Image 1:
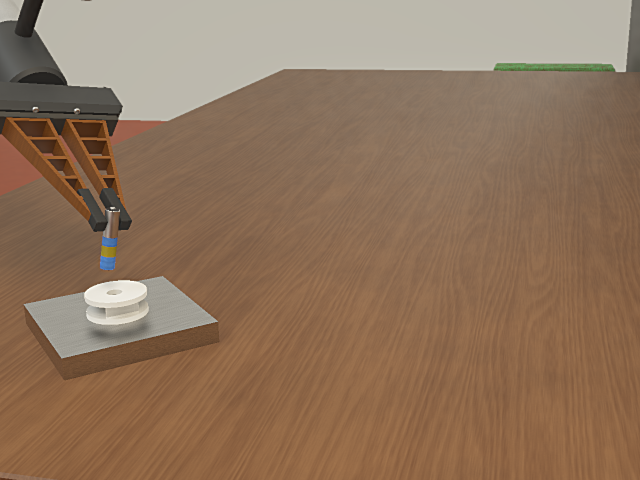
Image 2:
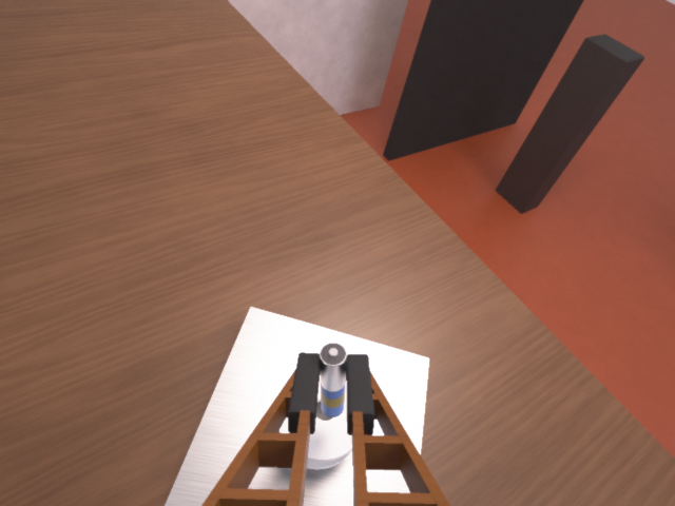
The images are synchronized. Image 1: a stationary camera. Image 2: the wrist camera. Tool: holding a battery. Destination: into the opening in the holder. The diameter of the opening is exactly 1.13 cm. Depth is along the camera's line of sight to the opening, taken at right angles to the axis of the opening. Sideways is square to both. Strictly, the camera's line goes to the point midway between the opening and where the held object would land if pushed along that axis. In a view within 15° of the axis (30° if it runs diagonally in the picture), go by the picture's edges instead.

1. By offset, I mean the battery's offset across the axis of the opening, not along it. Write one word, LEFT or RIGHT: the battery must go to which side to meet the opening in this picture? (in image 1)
RIGHT

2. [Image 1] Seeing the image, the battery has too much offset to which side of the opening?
The left

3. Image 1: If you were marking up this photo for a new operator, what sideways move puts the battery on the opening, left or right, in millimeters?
Right, 3.3 mm

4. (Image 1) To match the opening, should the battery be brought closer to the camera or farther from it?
Closer

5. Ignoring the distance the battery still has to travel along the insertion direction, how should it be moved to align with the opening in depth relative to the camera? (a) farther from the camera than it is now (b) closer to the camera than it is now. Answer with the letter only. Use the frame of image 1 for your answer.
b

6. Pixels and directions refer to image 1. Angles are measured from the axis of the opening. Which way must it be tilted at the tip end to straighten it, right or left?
right

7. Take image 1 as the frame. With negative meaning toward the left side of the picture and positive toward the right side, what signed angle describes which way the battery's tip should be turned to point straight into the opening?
+10°
